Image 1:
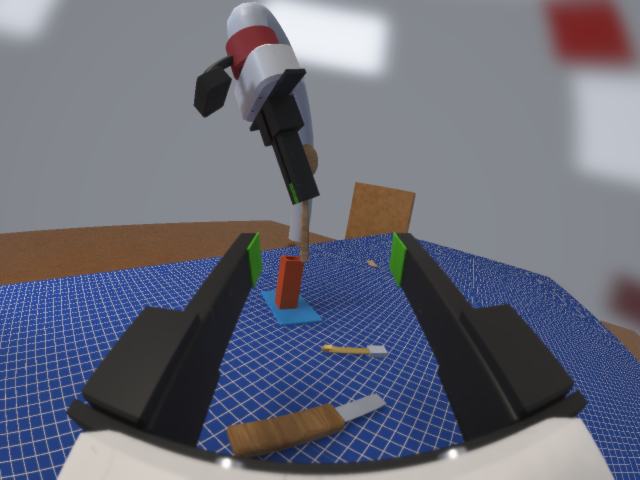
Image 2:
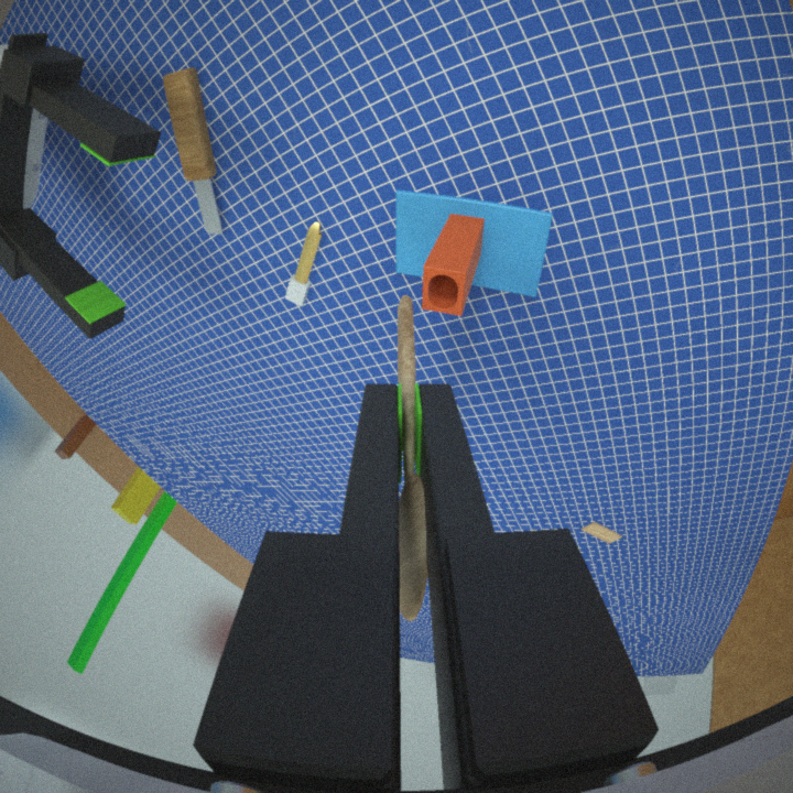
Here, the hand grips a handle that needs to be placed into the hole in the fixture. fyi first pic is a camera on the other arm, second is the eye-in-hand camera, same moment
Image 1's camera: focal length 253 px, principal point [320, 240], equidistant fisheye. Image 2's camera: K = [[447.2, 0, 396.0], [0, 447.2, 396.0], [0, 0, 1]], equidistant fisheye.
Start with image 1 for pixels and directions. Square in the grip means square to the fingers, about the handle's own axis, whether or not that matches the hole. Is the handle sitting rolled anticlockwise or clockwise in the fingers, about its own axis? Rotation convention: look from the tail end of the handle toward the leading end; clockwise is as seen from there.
clockwise
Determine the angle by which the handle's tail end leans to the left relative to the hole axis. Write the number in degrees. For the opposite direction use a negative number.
8
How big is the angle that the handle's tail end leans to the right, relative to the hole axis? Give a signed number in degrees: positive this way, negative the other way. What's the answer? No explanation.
-8
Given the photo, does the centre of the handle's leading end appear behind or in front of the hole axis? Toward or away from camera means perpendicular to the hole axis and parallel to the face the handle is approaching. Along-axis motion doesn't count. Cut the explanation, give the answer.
in front
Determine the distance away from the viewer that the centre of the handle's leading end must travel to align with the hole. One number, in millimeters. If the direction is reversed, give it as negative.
11.9
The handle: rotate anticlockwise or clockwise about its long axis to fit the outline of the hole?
anticlockwise
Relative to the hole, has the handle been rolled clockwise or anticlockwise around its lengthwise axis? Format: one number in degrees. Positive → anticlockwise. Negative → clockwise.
-14
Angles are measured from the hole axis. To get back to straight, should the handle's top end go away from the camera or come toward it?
Toward
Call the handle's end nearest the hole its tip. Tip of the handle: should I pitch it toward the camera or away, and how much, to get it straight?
Away, 15°
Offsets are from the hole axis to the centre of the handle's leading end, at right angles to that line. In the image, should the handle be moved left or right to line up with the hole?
Left
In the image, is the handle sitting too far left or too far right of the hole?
Right
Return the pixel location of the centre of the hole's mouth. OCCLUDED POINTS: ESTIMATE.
[292, 258]
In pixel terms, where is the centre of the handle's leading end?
[304, 262]
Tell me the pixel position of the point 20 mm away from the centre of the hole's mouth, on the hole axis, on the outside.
[295, 240]
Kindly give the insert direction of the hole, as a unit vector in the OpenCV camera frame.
[-0.17, 0.97, 0.20]
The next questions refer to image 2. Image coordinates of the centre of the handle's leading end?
[404, 300]
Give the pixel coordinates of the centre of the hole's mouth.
[442, 292]
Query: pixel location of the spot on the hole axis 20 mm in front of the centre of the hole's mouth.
[432, 318]
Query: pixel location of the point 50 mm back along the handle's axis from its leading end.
[406, 377]
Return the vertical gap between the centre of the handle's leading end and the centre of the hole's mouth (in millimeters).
0.7 mm
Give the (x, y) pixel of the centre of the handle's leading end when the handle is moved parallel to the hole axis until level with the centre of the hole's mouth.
[405, 299]
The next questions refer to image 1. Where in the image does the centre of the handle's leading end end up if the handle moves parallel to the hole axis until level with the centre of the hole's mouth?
[304, 263]
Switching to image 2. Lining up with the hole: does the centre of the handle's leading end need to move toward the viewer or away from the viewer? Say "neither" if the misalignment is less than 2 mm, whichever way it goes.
toward
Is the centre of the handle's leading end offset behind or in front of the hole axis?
behind
